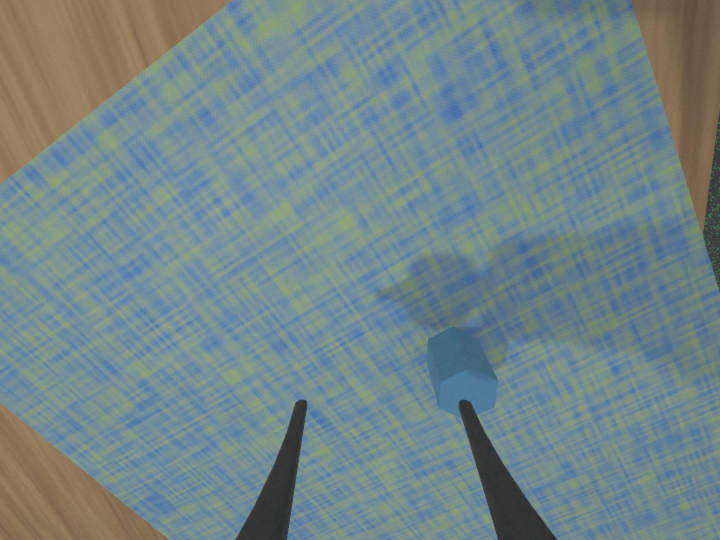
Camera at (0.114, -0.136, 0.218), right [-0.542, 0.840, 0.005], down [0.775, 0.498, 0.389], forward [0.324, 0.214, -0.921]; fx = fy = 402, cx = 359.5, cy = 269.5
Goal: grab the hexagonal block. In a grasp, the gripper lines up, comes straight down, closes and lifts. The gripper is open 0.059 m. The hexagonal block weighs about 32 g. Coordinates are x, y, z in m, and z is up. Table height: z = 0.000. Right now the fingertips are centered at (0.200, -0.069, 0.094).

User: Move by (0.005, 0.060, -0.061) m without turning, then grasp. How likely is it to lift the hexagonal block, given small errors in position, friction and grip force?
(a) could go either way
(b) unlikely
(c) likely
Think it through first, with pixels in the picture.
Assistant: Open fingertips: (407, 379) and (511, 379)
Their height above the table: 0.033 m
Way in: clear.
The fingers overlap it by 0.010 m from their tips.
Width at the pads: 0.031 m
Once gripped, the pads press on it head-on.
Weight: about 32 g
Center of mass: (459, 370), 0.003 m horizontally from the middle of where it's gripped
The pads can hold that.
Answer: c

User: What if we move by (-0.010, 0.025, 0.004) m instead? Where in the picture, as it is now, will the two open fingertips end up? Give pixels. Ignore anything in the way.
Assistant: (375, 421) and (527, 421)

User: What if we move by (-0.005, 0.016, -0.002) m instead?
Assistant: (348, 408) and (496, 408)

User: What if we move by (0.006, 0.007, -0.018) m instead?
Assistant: (319, 392) and (454, 392)
